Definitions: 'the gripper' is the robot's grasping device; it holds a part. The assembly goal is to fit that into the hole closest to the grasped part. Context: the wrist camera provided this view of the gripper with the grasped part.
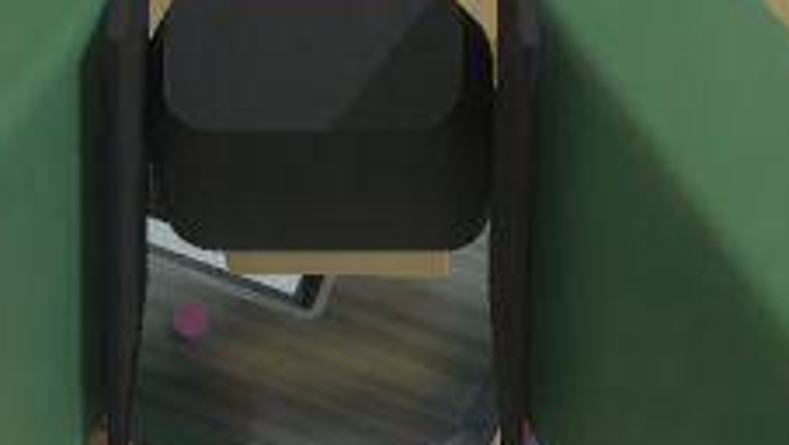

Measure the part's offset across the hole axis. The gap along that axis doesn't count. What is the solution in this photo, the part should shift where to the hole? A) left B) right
A
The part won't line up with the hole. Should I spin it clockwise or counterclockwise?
Spin it 20° clockwise.
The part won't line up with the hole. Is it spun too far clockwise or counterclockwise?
It's spun 20° too far counterclockwise.
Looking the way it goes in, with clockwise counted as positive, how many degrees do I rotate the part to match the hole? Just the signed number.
+20
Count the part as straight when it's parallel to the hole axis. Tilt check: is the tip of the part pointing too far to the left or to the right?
right
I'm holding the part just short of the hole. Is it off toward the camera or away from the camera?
It's off toward the camera.
